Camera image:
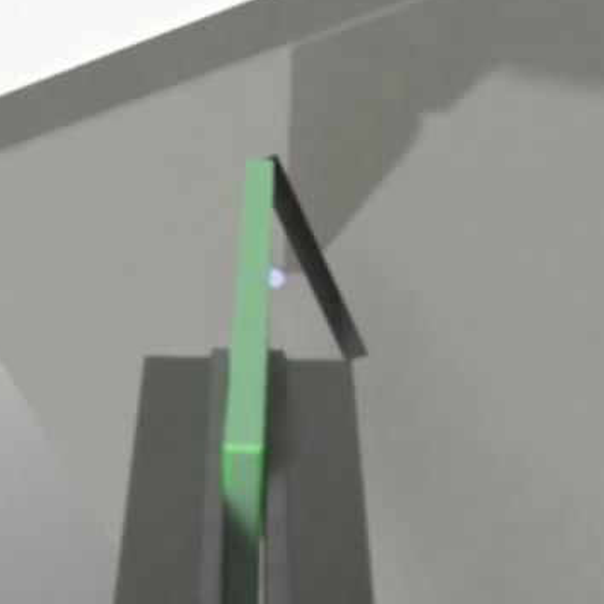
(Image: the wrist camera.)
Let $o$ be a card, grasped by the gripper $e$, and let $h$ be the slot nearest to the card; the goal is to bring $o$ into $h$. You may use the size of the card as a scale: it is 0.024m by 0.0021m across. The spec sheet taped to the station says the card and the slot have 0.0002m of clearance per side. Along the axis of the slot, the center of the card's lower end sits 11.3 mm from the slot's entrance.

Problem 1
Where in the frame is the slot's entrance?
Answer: [312, 262]
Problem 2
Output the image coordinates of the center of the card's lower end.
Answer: [257, 282]
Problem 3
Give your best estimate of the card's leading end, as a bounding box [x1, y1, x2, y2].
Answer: [243, 158, 273, 394]
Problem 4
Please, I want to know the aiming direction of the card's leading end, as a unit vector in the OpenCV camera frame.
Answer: [0.05, -0.43, 0.90]
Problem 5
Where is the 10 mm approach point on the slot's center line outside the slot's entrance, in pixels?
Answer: [317, 327]
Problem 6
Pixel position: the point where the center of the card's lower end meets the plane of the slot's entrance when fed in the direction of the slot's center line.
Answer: [258, 212]
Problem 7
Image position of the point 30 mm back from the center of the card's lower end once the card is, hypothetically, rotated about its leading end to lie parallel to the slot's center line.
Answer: [256, 570]
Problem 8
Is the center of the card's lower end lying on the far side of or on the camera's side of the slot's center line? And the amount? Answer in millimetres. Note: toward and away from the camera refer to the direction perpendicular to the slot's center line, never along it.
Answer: Camera's side, 5.8 mm
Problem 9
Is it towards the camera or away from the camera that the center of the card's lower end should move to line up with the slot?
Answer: Away
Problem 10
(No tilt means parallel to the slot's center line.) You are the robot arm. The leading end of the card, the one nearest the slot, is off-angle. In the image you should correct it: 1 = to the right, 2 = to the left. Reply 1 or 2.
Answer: 2
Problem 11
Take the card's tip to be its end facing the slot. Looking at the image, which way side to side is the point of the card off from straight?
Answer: Right
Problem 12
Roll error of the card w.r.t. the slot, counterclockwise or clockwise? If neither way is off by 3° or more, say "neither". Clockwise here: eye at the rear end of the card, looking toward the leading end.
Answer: Clockwise
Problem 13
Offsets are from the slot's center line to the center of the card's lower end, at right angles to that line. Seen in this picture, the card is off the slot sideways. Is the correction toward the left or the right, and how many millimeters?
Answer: Toward the right, 5.0 mm
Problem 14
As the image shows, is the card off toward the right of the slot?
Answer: No
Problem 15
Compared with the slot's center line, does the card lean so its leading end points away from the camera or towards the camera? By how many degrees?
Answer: Towards, 1°
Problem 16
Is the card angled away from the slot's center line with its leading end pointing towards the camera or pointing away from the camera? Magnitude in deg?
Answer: Towards, 1°
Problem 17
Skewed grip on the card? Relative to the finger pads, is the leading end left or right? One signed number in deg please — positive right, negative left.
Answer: 2
